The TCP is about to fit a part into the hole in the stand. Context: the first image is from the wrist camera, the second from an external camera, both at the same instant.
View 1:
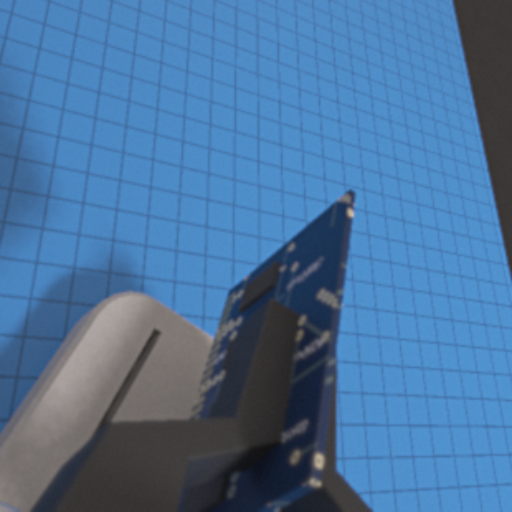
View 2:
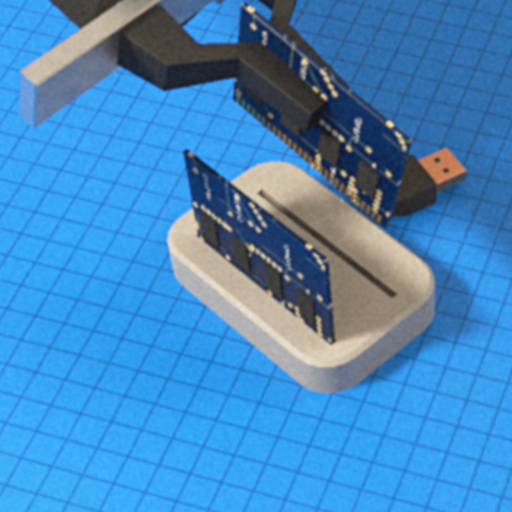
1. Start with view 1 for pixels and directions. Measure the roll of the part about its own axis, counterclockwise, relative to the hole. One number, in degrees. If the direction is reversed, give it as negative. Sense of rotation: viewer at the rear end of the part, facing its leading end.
+4.2
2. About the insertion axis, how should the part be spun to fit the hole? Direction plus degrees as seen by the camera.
CW 4.2°
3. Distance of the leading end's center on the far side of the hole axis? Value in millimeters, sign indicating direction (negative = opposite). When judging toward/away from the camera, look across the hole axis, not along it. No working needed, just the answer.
+4.6
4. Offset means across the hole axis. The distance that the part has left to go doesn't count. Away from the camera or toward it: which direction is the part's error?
Away from the camera.
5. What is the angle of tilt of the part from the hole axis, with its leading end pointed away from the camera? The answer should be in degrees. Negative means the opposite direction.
-10.3
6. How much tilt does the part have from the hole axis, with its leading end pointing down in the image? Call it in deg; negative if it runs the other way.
+8.4
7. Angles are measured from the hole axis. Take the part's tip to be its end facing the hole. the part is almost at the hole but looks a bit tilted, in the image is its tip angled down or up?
its tip is angled down.
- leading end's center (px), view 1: (195, 410)
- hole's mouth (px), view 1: (92, 444)
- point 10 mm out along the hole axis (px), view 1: (109, 436)
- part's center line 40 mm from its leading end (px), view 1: (328, 312)
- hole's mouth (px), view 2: (325, 242)
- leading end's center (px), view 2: (310, 162)
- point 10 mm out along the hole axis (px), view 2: (323, 220)
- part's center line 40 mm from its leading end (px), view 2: (324, 76)
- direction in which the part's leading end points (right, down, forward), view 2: [-0.16, 0.47, 0.87]
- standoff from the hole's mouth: 39.7 mm
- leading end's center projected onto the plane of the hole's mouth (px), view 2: (318, 254)
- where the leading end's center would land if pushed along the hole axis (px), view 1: (114, 445)
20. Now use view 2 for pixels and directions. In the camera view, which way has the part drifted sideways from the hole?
To the left
